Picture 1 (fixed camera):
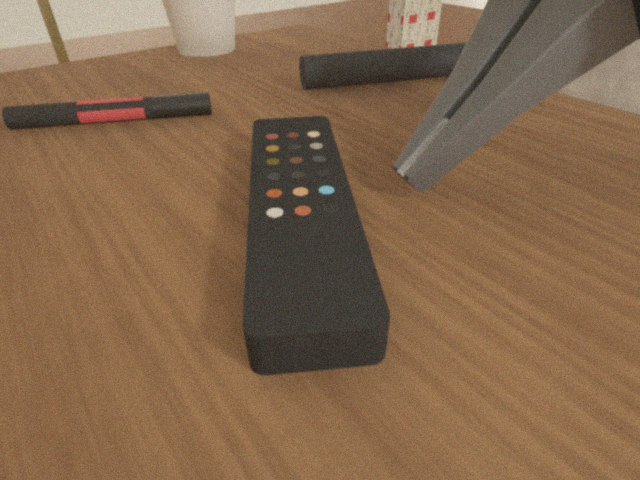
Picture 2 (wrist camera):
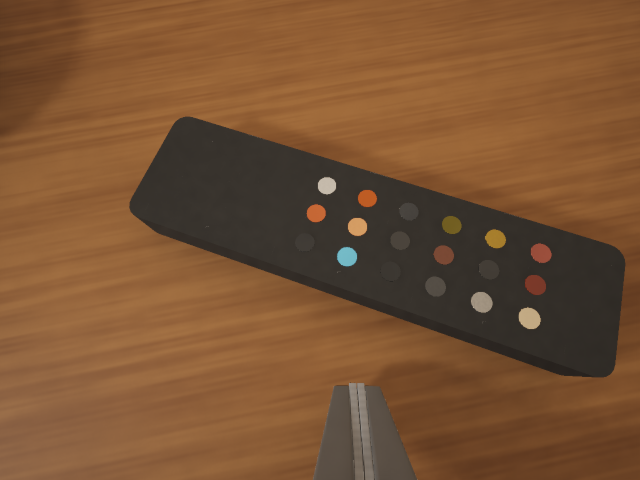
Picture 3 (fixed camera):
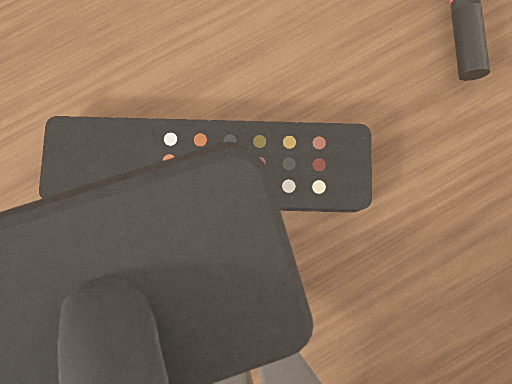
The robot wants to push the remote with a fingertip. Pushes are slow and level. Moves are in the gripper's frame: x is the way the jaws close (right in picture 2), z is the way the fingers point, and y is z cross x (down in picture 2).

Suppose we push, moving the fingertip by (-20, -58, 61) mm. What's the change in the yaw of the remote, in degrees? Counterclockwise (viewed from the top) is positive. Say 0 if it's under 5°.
-25
